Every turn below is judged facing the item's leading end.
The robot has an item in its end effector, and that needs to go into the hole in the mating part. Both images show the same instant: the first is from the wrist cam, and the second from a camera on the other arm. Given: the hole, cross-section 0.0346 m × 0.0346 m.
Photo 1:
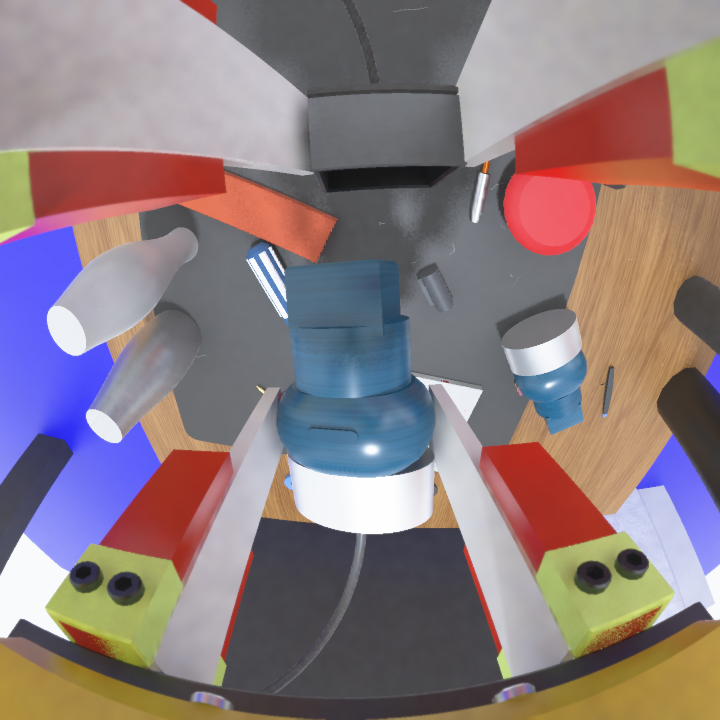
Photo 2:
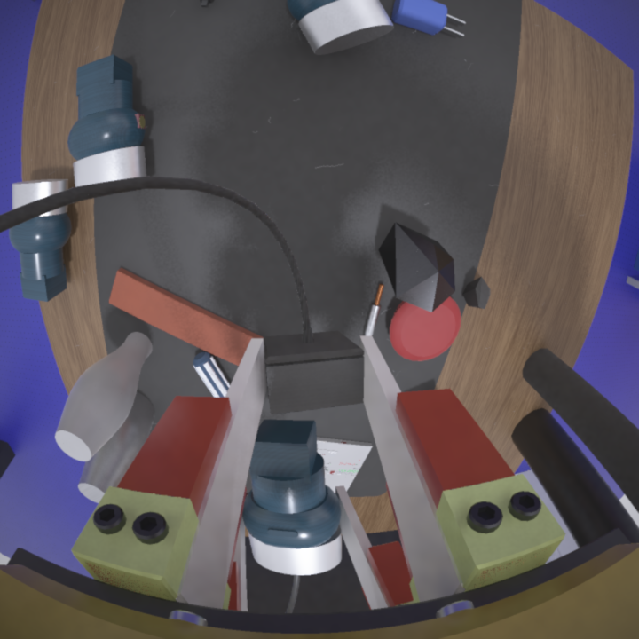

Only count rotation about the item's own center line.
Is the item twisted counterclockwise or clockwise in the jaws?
clockwise

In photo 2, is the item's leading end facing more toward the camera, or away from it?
toward
